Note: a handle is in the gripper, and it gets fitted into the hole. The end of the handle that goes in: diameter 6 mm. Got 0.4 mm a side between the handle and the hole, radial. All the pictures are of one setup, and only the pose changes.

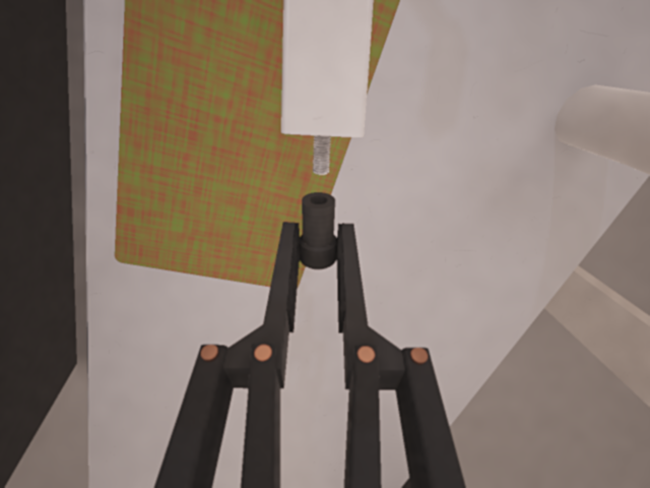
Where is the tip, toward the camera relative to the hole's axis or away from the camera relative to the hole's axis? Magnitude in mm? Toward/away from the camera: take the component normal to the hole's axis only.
Away, 1 mm

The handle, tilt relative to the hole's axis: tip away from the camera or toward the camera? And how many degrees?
Toward, 3 deg
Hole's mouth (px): (318,200)

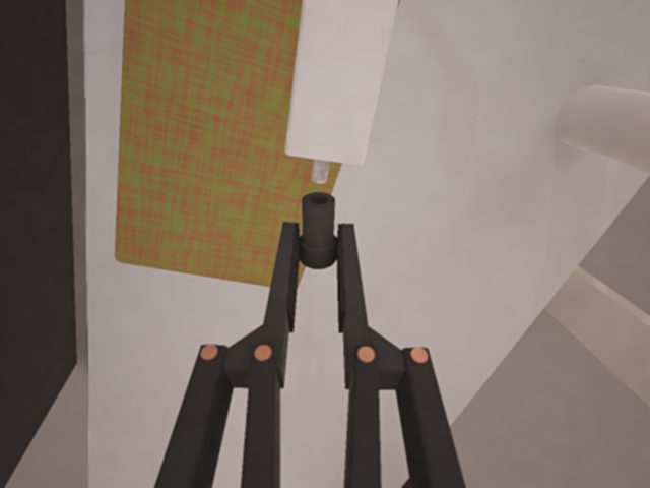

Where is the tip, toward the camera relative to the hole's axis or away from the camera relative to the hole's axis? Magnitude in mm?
Away, 4 mm

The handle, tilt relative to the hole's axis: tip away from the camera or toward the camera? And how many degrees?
Away, 10 deg
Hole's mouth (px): (318,200)

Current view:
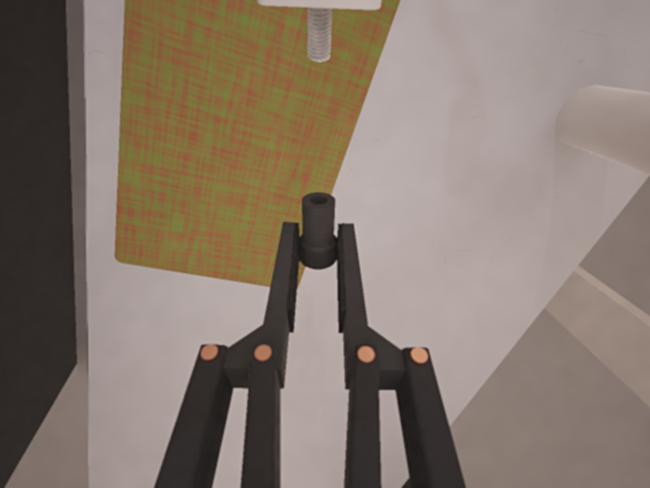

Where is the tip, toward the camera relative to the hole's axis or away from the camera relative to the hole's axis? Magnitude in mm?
Toward, 11 mm

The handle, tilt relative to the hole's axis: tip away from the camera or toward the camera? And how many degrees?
Away, 21 deg
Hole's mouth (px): (318,200)

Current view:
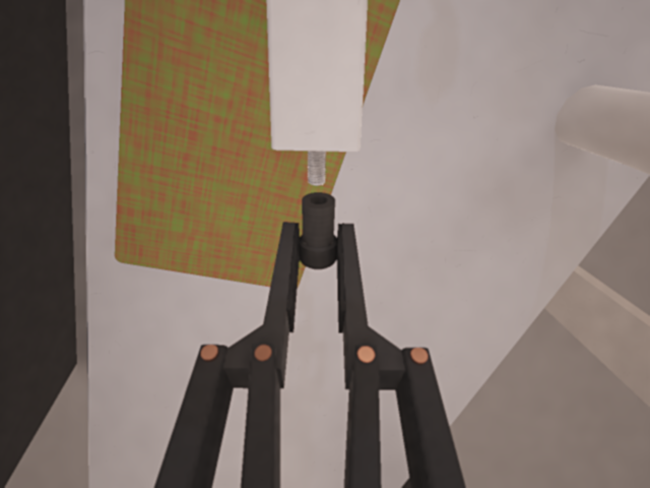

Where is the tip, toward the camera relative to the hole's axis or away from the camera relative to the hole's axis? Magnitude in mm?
Toward, 7 mm

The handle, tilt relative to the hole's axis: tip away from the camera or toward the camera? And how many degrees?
Away, 2 deg
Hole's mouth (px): (318,200)

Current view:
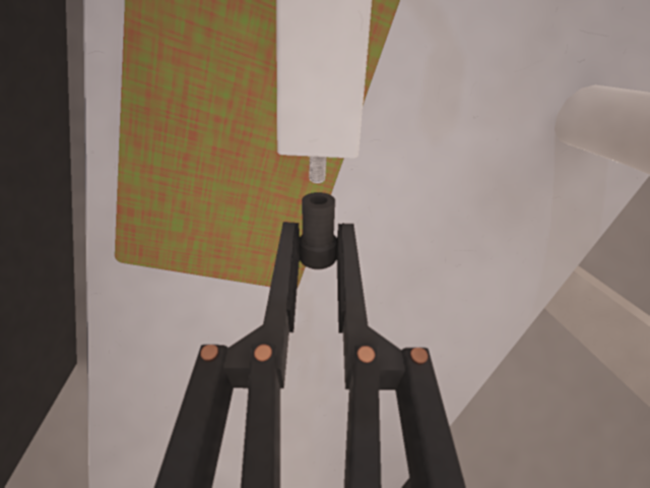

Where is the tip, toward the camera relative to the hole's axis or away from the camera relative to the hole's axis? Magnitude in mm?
Away, 2 mm

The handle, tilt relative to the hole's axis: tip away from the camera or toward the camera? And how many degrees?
Away, 8 deg
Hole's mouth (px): (318,200)

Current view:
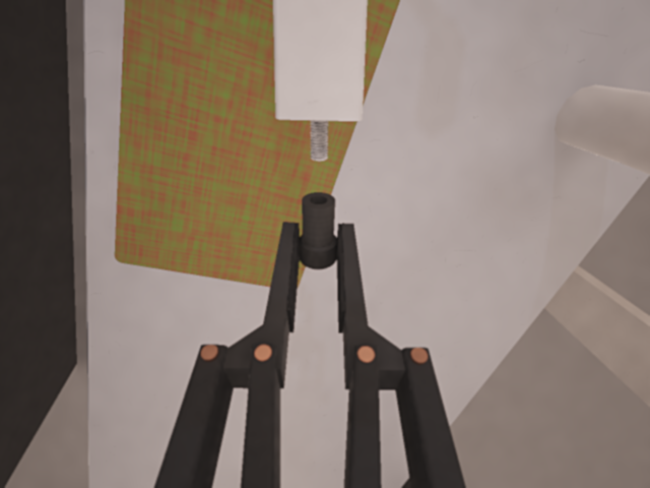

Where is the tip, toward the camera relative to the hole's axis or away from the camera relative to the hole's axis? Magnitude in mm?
0 mm

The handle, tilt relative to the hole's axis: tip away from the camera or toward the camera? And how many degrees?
0 deg
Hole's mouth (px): (318,200)
